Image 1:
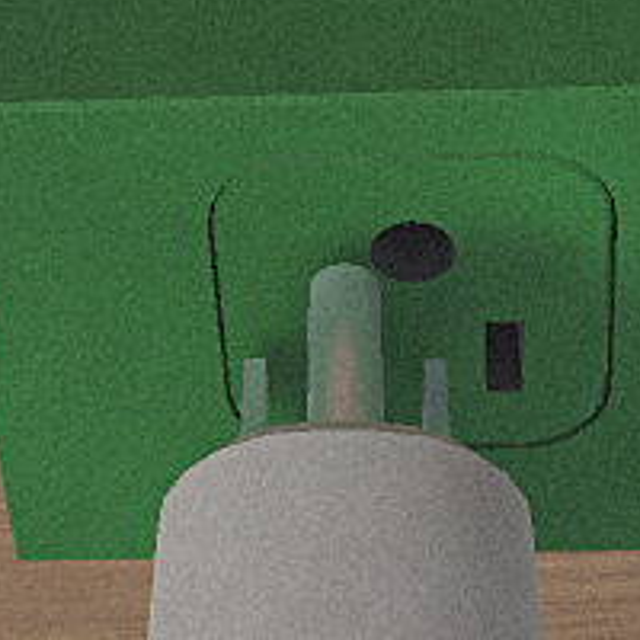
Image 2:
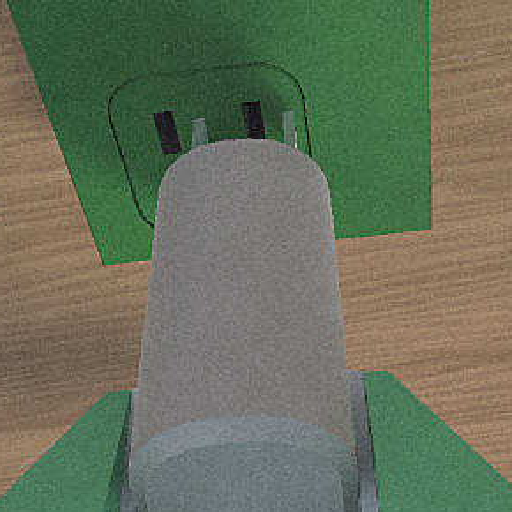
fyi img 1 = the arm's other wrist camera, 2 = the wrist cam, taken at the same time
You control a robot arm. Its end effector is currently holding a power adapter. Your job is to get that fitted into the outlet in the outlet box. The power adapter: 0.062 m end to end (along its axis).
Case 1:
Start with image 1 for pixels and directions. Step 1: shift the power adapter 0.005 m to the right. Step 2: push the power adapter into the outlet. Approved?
No. Tilt the power adapter's back end 2° nearer to the camera, pivoting on its tip. Twist it 3° anticlockwise, as seen from its back end. Then make that move, and slide it straight in.
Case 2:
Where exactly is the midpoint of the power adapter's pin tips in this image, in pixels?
(345, 336)
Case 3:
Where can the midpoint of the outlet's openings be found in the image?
(415, 310)
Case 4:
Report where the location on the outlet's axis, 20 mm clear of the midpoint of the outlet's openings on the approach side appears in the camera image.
(426, 594)
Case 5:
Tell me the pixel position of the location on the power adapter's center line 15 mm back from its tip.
(345, 553)
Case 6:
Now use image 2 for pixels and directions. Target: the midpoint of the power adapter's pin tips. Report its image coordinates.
(249, 160)
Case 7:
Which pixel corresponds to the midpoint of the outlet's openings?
(216, 155)
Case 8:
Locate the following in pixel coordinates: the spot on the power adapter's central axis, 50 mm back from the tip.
(250, 431)
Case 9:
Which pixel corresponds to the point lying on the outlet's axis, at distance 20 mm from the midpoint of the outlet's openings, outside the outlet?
(214, 248)
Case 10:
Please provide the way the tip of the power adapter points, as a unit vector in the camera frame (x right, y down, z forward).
[-0.05, -0.69, 0.72]
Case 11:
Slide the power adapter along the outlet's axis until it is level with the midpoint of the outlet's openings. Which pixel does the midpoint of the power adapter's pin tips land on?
(249, 152)
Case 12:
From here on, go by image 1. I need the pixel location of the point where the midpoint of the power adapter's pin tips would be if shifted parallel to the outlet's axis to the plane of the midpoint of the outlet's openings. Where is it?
(345, 311)
